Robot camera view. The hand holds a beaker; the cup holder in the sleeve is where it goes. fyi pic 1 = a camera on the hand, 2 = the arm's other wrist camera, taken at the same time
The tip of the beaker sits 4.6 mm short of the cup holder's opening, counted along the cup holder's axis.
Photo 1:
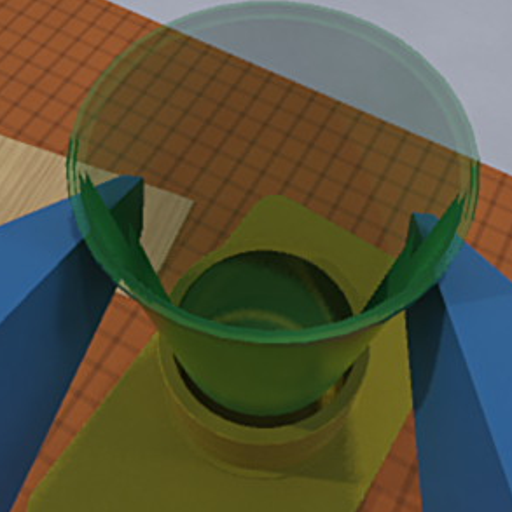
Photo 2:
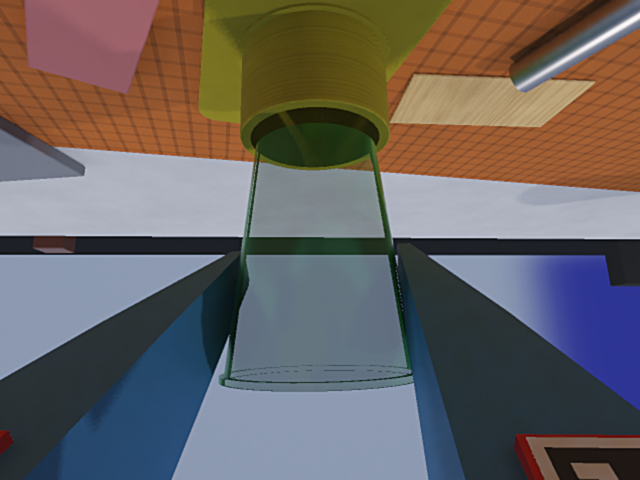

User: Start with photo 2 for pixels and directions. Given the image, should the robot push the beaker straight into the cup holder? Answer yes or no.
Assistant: Yes. It's lined up and straight, so push it straight in.
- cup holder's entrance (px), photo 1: (264,333)
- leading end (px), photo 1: (264,326)
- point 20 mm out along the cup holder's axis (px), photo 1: (266,302)
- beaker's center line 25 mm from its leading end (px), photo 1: (266,285)
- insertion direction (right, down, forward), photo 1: [-0.03, 0.53, 0.85]
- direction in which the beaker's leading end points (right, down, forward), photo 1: [-0.03, 0.53, 0.85]
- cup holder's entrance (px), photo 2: (315,141)
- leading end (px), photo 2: (315,153)
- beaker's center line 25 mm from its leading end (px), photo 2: (316,218)
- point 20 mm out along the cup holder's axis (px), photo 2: (316,192)
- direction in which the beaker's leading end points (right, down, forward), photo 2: [-0.02, -0.97, 0.23]
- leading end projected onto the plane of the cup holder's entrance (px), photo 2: (315,141)
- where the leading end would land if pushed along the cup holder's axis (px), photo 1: (264,332)
